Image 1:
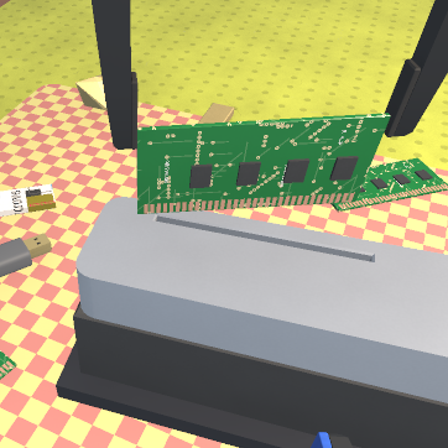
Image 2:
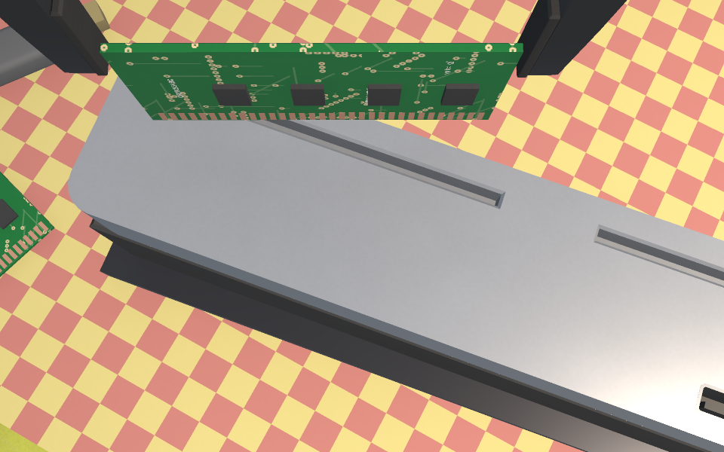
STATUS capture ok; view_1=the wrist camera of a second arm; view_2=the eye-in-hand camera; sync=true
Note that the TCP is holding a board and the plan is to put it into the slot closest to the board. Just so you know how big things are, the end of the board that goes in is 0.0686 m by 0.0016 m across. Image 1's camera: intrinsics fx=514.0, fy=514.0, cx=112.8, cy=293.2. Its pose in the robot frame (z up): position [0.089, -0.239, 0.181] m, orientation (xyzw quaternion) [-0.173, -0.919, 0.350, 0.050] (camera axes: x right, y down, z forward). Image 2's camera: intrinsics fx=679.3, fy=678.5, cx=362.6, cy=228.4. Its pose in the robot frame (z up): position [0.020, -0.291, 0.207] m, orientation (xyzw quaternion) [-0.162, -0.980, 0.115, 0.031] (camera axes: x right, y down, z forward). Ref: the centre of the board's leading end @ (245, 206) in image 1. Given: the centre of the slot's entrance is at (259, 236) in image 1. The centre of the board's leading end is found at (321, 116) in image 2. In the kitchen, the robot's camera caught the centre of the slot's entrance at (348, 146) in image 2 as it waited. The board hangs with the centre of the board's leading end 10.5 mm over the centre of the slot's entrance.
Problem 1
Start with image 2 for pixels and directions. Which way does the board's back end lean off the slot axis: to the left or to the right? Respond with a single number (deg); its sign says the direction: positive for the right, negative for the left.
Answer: -0.8

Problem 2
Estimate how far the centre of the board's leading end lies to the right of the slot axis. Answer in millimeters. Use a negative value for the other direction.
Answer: -5.5

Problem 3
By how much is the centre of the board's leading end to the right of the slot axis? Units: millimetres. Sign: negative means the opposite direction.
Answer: -5.5

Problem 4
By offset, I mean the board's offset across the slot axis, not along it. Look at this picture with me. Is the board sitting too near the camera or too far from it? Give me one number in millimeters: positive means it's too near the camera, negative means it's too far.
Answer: -2.8 mm

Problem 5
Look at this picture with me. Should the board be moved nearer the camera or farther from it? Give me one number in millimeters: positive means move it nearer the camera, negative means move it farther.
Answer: +2.8 mm

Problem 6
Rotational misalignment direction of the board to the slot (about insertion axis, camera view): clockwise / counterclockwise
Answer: counterclockwise

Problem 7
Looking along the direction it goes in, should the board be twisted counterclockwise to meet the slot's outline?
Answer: No.
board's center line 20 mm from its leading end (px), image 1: (256, 153)
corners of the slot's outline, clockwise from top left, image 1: (157, 214), (372, 254), (372, 260), (155, 219)
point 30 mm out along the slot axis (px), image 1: (278, 157)
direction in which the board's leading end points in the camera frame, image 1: [0.04, 0.64, 0.76]
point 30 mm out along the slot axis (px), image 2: (348, 86)
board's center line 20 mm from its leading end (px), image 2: (315, 74)
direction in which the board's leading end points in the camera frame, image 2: [-0.01, 0.21, 0.98]
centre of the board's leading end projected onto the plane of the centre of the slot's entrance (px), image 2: (322, 135)
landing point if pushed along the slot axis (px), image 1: (240, 231)

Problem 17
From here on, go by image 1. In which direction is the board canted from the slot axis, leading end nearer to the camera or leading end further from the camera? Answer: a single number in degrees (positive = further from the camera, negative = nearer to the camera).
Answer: 1.4

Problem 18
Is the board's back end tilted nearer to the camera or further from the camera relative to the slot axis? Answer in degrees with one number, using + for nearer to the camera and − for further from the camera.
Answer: 1.4
